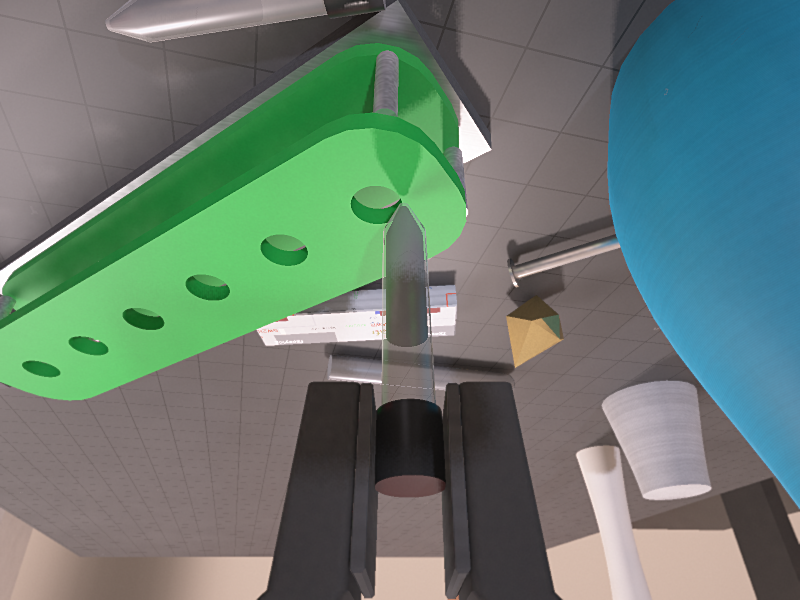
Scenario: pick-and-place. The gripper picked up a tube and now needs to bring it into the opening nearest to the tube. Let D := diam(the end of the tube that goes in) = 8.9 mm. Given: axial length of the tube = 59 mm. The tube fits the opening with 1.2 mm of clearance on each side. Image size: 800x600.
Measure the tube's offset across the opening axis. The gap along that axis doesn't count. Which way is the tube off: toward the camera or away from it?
Toward the camera, 1.9 mm.
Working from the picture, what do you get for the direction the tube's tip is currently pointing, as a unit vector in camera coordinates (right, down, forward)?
[-0.01, -0.80, 0.59]
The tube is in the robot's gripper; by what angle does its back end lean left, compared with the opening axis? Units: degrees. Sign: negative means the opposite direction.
-1
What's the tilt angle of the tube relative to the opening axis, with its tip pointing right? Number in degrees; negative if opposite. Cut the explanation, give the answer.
-1
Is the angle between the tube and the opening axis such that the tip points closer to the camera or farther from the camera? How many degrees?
0 deg
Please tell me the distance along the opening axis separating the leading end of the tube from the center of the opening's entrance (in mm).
2.0 mm
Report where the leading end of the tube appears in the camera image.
[403, 206]
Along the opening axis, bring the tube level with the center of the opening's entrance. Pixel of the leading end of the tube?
[403, 200]
